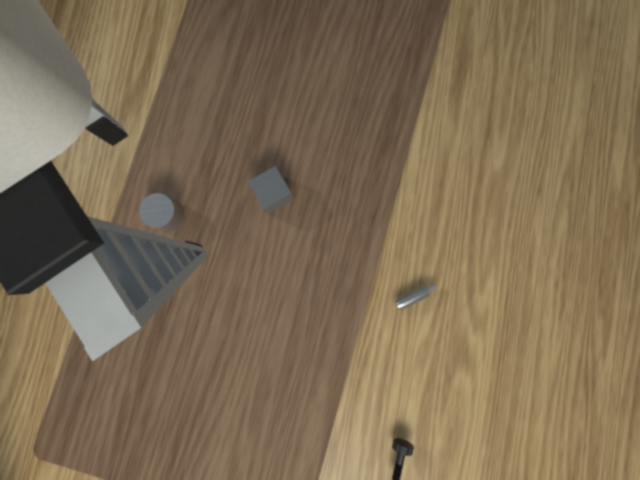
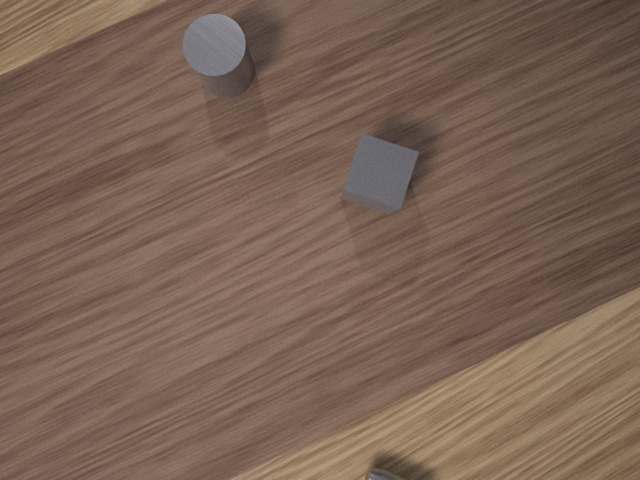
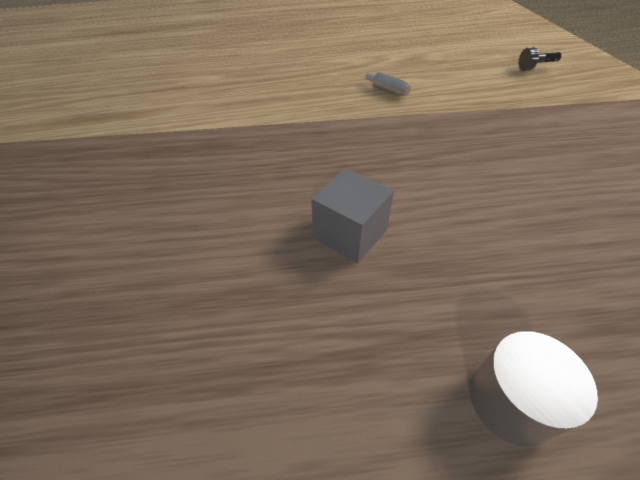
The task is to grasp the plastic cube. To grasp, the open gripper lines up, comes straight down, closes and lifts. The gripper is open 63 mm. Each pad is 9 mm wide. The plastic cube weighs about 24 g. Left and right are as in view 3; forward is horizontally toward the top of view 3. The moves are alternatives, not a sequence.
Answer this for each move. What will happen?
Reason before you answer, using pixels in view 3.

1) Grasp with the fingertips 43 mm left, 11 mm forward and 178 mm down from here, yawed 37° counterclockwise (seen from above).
Open fingertips: (359, 174) and (377, 259)
Their height above the table: 17 mm
Way in: clear.
The fingers overlap it by 13 mm from their tips.
They meet a corner or a slope.
That's too steep for friction to hold.
Answer: It slips out as the fingers close.

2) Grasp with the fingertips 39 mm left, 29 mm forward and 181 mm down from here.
Open fingertips: (344, 228) and (396, 164)
Their height above the table: 14 mm
Way in: a finger hits the plastic cube at (352, 211).
Answer: A finger hits the plastic cube on the way in.

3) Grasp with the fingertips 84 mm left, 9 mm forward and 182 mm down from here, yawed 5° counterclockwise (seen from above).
Open fingertips: (256, 263) and (317, 186)
Their height above the table: 14 mm
Way in: clear.
Between the pads: nothing. They close 6 mm to the side of it.
Answer: The fingers miss it, and close on air.
